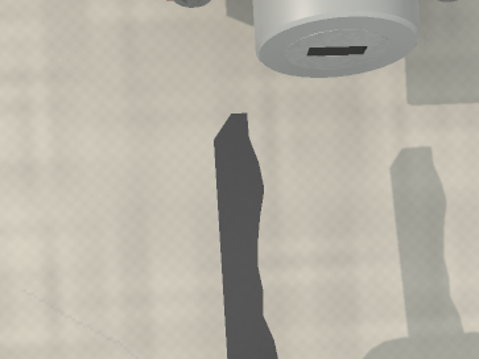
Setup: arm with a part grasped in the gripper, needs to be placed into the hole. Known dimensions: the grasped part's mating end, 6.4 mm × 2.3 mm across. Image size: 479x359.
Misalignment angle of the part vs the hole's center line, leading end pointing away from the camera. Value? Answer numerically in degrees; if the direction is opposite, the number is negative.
3

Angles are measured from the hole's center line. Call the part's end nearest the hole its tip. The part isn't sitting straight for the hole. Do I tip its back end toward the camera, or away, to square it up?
Away

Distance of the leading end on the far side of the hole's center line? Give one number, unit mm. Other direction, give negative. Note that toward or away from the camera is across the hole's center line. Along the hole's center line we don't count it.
0.5

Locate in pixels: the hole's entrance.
(336, 51)

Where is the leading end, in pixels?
(239, 116)

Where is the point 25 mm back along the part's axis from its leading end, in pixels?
(252, 322)

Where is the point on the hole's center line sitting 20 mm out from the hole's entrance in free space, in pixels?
(345, 218)

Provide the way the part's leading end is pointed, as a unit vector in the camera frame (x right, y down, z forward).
[-0.06, -1.00, 0.02]

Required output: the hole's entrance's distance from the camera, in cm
7.9 cm

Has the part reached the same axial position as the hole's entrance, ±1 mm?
no

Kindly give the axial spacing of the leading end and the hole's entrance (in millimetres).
6.8 mm

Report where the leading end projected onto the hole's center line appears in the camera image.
(339, 108)

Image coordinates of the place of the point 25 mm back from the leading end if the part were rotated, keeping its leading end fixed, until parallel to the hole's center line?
(250, 321)

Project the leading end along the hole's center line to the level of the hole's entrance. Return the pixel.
(236, 59)
